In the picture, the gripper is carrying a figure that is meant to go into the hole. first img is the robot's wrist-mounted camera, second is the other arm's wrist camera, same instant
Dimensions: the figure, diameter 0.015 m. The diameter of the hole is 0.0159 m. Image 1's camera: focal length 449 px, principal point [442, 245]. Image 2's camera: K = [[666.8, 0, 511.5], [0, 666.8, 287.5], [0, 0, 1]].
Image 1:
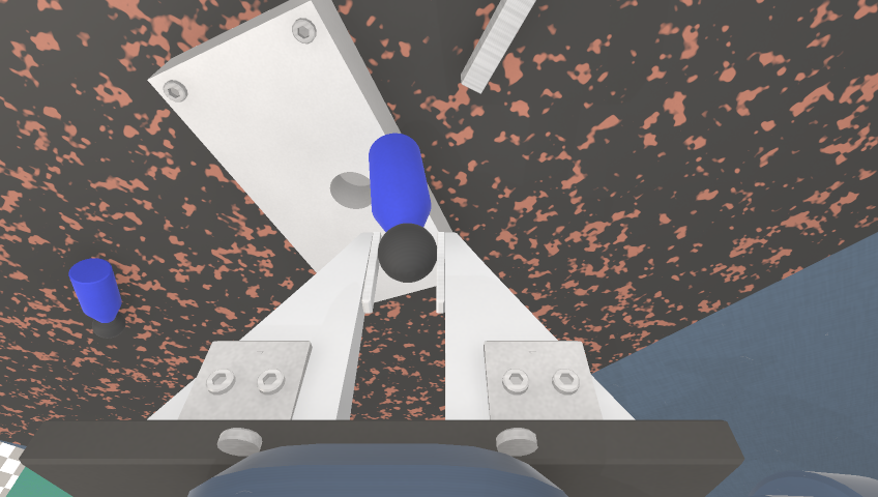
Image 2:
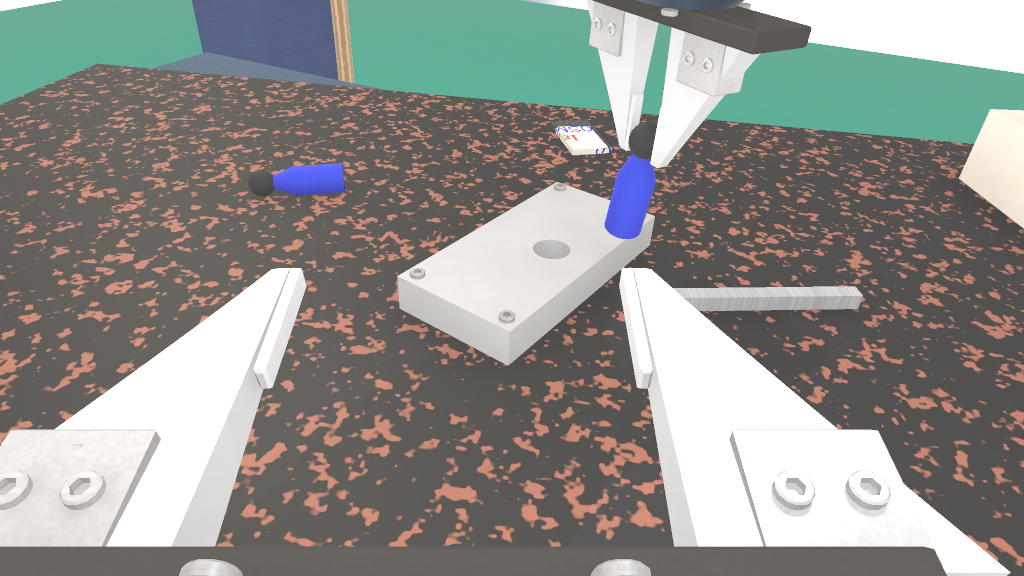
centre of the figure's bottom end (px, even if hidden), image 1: [394, 155]
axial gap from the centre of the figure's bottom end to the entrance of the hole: 12.8 mm
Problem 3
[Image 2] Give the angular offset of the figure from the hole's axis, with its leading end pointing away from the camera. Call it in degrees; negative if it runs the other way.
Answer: 7
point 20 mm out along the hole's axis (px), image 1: [343, 229]
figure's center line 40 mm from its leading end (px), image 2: [646, 142]
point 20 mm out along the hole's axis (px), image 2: [555, 206]
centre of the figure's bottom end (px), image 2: [622, 228]
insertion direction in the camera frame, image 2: [-0.04, 0.82, 0.57]
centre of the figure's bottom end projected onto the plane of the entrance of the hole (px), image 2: [618, 255]
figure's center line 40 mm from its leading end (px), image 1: [407, 251]
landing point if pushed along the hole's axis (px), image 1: [397, 133]
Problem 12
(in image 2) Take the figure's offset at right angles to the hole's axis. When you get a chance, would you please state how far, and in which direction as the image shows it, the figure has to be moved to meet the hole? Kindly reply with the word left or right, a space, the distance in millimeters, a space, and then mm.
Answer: left 28.0 mm
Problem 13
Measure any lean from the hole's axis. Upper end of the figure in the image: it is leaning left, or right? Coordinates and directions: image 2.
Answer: right
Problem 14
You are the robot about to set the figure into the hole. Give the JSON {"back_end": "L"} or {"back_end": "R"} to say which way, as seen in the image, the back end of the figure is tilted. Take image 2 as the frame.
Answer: {"back_end": "R"}
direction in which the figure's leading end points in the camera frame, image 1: [-0.15, -0.68, 0.71]
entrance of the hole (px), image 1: [353, 191]
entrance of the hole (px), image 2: [551, 249]
